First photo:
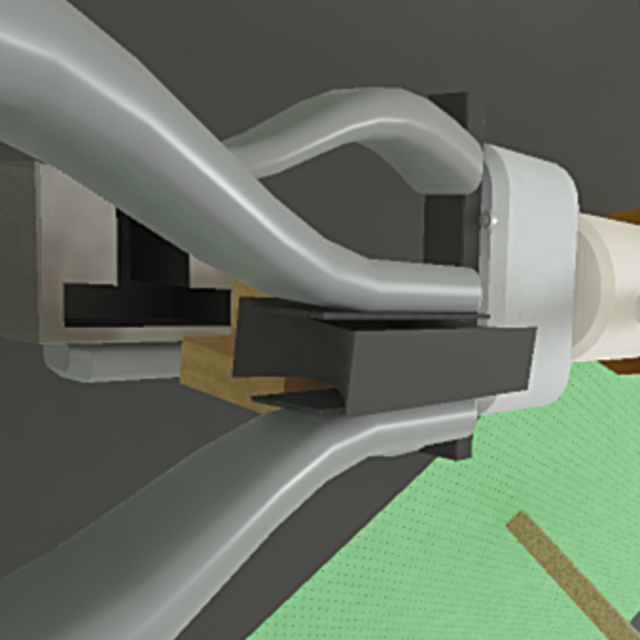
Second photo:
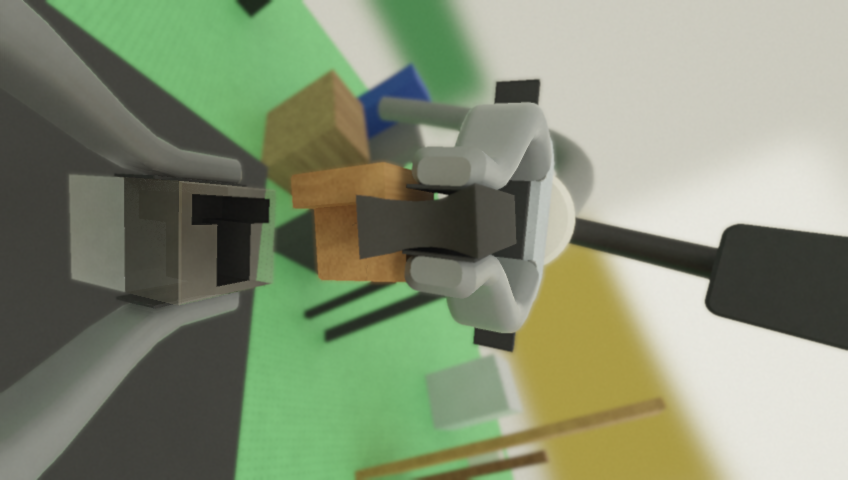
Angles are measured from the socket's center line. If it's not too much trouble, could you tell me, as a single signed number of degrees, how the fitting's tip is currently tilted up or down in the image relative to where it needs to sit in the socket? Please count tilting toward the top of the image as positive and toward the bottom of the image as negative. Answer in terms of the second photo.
-7°

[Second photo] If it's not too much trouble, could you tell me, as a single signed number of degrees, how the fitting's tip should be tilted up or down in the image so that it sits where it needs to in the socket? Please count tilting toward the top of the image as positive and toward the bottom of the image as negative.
+7°

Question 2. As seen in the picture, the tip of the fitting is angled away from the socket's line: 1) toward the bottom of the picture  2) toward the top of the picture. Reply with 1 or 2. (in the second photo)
1

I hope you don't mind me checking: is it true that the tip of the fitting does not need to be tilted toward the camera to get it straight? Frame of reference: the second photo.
No

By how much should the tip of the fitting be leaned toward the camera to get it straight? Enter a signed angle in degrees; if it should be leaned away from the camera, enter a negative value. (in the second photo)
4°

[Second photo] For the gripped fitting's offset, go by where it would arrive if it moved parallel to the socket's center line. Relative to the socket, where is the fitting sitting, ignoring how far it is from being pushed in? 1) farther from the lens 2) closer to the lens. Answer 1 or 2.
2

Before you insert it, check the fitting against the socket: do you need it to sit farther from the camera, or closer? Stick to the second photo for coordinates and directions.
Farther

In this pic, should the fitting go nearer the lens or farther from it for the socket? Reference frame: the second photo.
Farther

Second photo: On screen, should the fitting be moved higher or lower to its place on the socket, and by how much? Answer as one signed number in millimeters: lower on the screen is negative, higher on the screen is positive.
-6 mm

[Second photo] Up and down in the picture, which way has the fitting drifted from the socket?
Up

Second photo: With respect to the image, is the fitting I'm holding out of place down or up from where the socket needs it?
up
